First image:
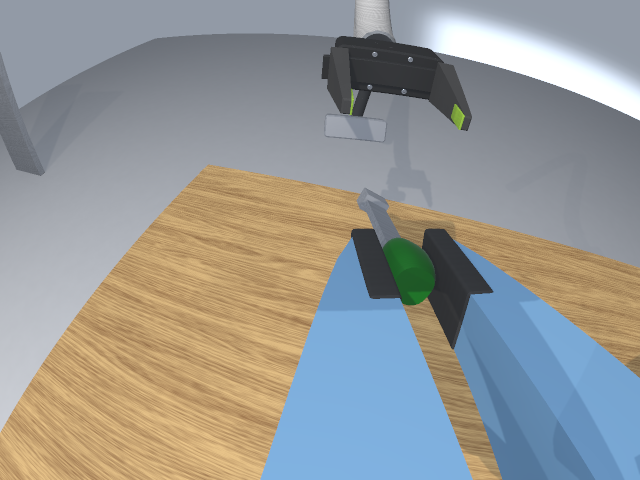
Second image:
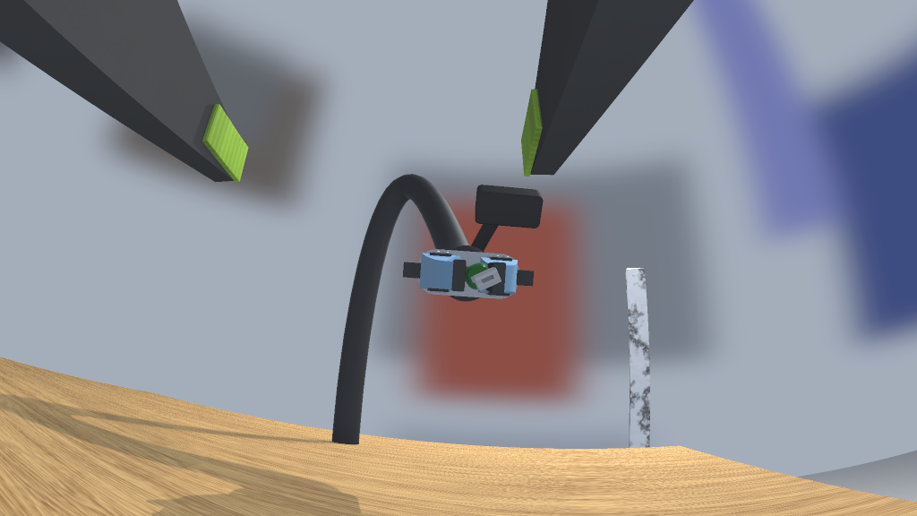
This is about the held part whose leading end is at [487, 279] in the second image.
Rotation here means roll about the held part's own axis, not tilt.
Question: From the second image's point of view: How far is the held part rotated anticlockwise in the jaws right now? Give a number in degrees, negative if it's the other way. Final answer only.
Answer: 28.0
